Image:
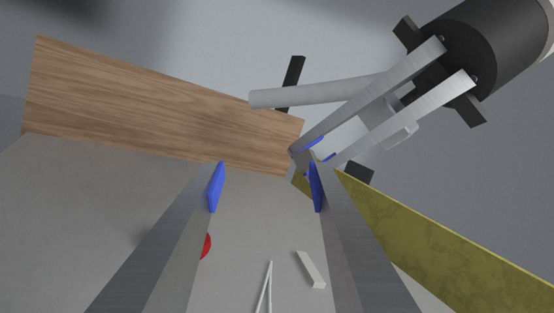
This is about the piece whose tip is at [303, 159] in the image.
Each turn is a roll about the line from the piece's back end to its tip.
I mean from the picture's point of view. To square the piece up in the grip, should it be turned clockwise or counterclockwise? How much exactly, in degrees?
10° counterclockwise
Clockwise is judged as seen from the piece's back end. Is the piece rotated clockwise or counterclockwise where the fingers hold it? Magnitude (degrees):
10° counterclockwise
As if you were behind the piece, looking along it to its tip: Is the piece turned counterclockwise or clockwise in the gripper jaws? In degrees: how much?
10° counterclockwise
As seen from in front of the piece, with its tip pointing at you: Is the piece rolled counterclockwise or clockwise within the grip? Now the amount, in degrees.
10° clockwise
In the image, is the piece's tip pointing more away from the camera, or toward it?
toward
